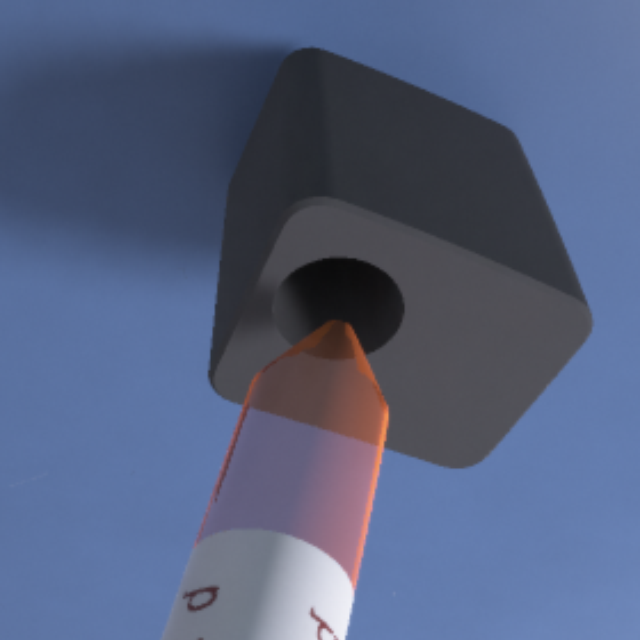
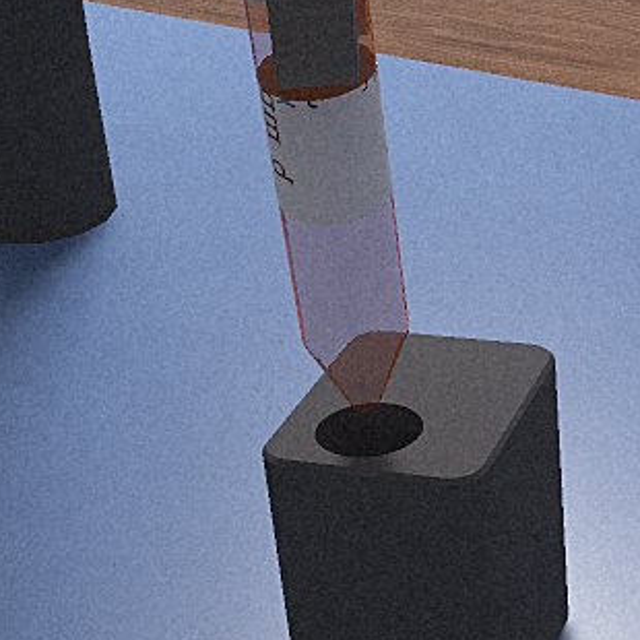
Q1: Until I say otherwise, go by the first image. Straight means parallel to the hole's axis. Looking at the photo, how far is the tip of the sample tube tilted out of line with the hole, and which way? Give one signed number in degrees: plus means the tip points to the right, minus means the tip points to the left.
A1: 11.2°
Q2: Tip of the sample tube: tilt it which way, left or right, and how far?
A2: 11.2° to the left
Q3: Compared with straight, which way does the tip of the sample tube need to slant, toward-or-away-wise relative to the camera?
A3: Toward the camera
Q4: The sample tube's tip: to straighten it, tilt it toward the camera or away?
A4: Toward, by 1.9°.
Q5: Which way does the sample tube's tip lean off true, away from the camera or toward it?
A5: Away
